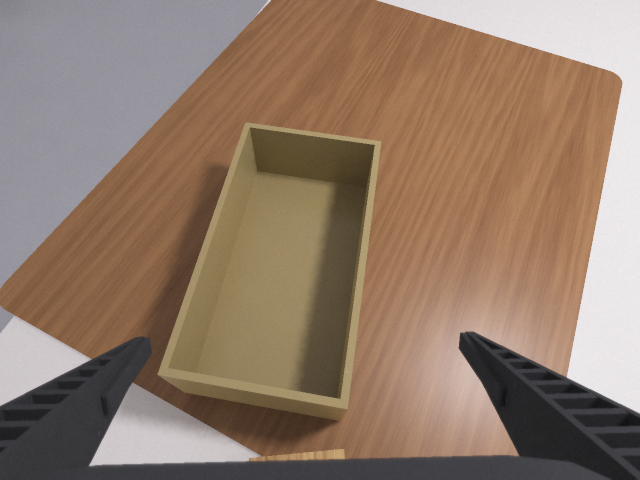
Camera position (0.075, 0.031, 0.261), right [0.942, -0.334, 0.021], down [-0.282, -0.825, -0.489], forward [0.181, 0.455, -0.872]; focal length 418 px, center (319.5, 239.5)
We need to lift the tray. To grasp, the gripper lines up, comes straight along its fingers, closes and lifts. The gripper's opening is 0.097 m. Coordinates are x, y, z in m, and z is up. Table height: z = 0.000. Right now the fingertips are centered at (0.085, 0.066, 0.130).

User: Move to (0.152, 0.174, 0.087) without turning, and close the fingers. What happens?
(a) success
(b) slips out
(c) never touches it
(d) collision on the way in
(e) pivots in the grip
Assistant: c

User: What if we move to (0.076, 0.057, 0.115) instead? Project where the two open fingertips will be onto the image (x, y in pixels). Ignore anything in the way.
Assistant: (140, 392) and (432, 386)

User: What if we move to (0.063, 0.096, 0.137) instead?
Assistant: (59, 274) and (360, 271)

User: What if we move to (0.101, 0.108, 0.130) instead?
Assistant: (176, 222) and (439, 220)

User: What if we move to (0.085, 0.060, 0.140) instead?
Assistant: (142, 353) and (479, 347)

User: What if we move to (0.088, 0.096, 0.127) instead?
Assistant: (148, 264) and (422, 261)

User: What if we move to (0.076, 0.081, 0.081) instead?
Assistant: (160, 348) and (386, 344)

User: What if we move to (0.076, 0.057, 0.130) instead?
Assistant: (124, 384) and (446, 378)
